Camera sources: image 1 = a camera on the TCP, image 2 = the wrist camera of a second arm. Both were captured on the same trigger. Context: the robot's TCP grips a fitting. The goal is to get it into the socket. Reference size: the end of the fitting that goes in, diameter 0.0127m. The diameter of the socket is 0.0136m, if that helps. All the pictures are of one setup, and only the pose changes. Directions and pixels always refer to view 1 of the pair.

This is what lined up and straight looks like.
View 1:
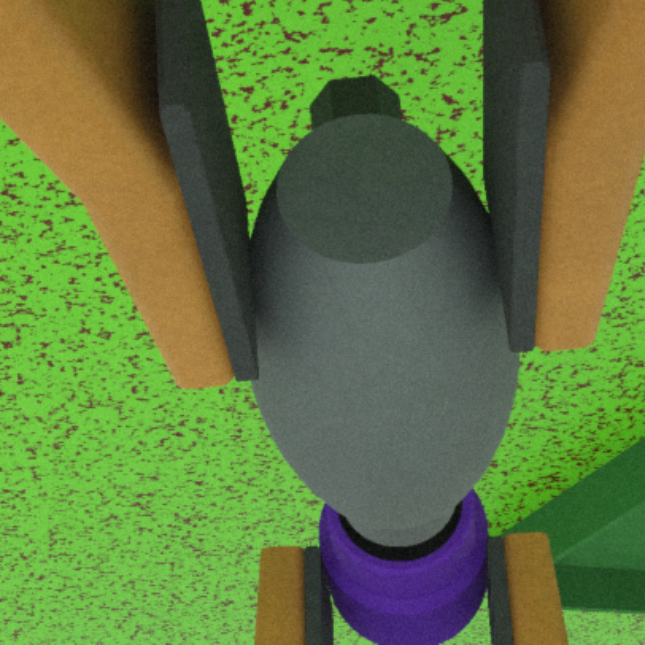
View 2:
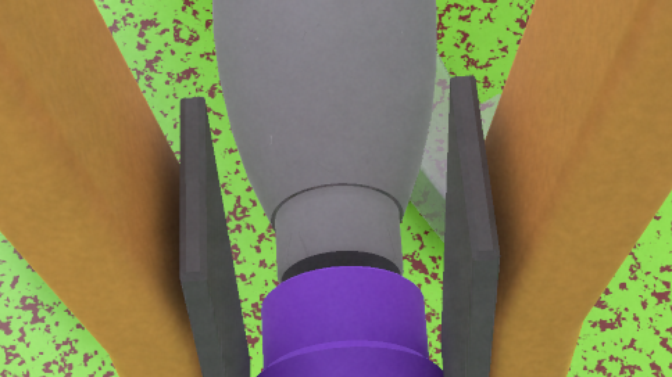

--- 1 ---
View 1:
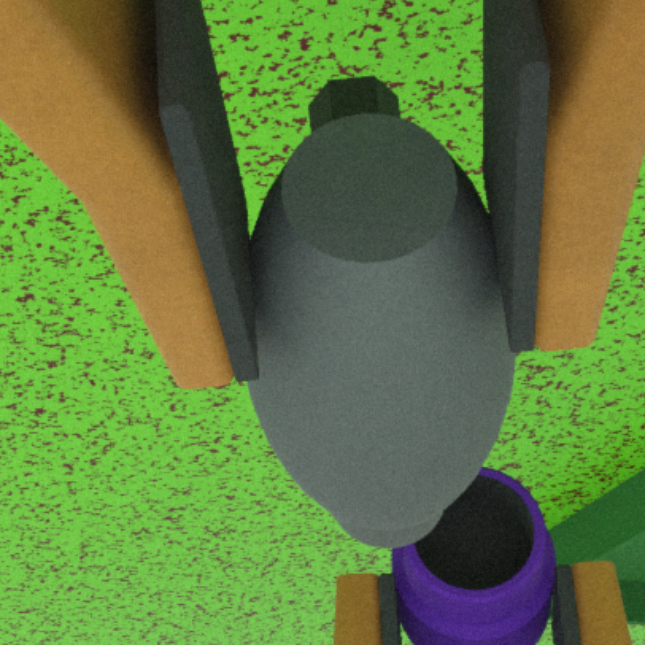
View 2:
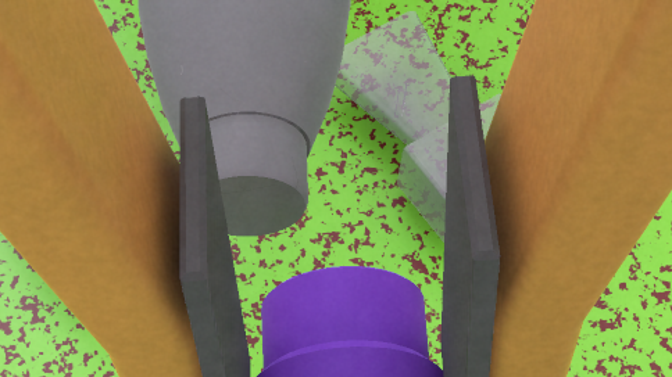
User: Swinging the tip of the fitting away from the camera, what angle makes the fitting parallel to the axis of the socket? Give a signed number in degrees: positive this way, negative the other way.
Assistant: 0
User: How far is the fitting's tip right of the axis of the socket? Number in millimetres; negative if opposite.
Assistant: -9
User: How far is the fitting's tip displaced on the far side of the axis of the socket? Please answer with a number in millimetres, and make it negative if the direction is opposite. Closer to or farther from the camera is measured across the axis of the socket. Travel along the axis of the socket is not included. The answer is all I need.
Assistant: 0
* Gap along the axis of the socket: 12 mm

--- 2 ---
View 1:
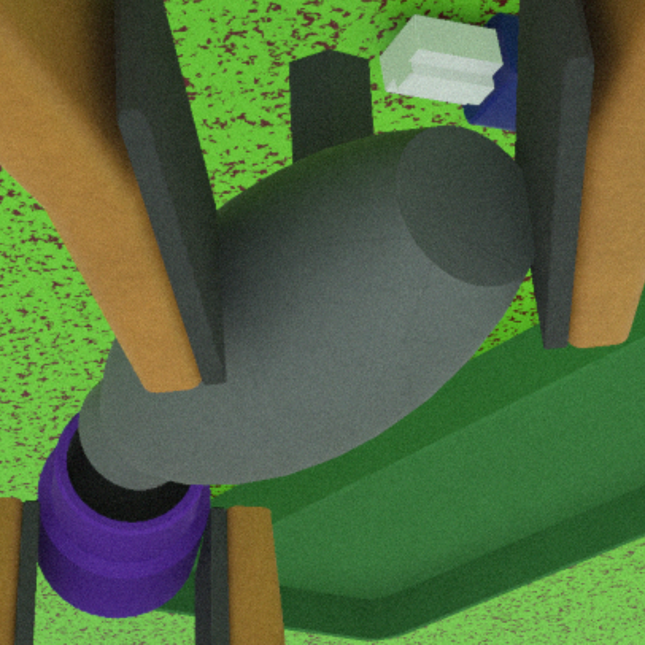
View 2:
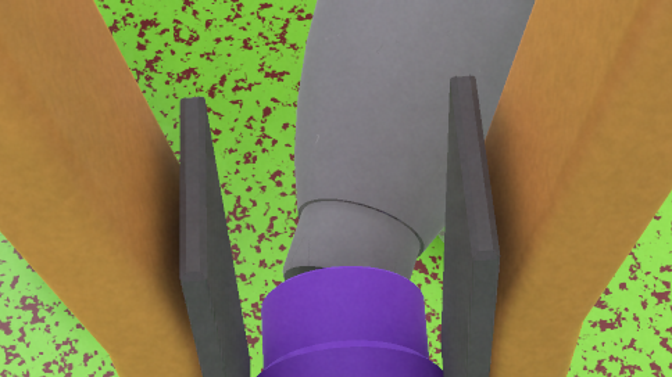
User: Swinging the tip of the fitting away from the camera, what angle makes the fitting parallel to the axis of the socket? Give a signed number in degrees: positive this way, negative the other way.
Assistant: -3
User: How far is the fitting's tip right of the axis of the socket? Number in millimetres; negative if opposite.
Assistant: 0
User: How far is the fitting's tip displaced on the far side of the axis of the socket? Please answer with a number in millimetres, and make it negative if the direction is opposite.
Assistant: 2
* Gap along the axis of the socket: 2 mm

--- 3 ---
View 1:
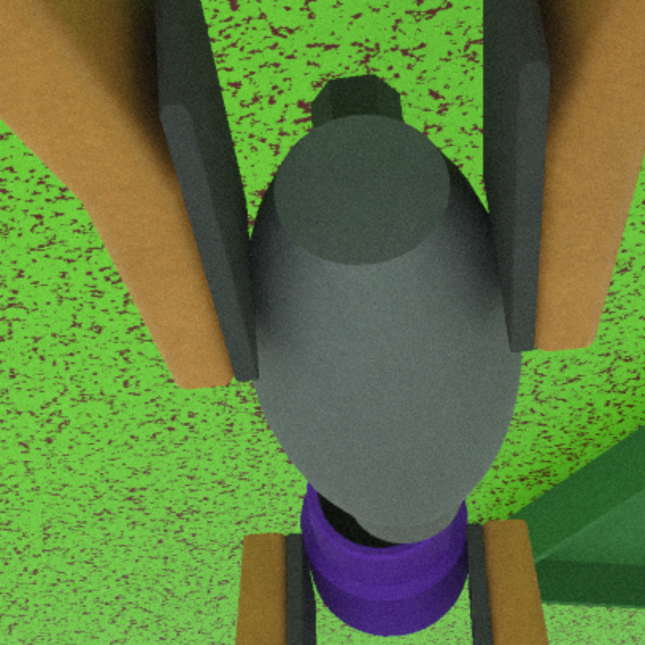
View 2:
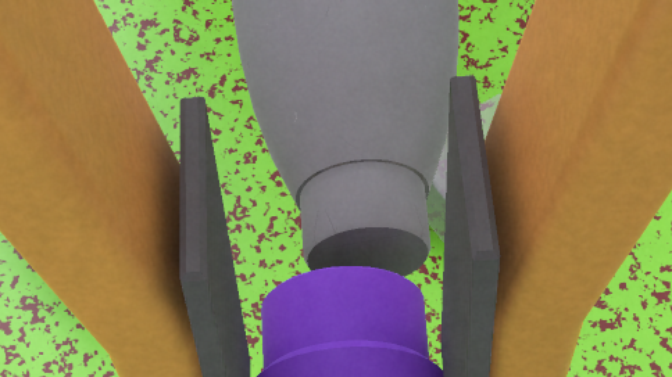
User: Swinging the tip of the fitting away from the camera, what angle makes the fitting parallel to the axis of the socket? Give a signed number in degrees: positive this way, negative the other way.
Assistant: 0
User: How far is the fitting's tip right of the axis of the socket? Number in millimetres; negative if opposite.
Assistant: 3
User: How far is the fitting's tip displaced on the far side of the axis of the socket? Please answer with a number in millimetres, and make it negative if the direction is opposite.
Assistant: -2
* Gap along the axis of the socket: 4 mm
